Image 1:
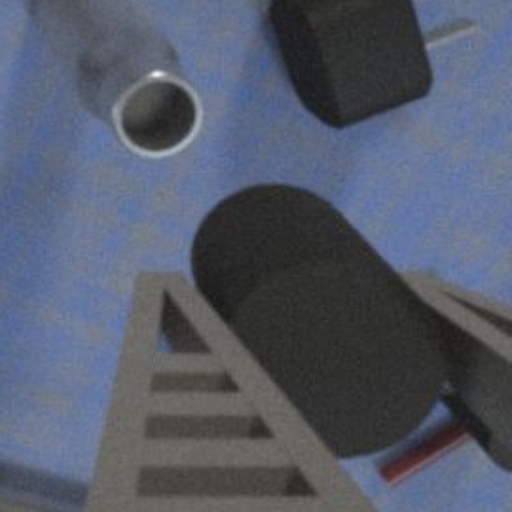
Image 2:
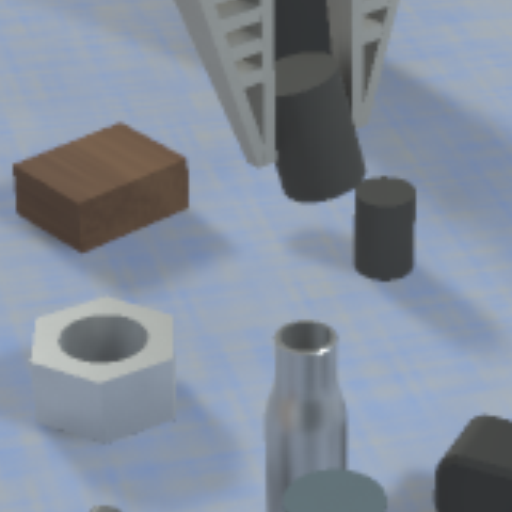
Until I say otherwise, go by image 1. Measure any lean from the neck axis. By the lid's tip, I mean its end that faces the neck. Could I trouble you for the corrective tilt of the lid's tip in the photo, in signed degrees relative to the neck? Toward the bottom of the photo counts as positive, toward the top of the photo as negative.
-8.9°

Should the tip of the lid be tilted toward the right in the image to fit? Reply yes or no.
no

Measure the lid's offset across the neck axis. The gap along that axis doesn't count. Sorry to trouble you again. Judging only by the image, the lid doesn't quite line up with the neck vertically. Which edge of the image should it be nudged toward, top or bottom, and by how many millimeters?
Top, 3.0 mm

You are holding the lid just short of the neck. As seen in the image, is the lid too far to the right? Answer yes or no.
Yes

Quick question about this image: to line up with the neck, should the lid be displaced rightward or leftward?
It should be displaced leftward.

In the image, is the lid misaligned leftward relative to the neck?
No
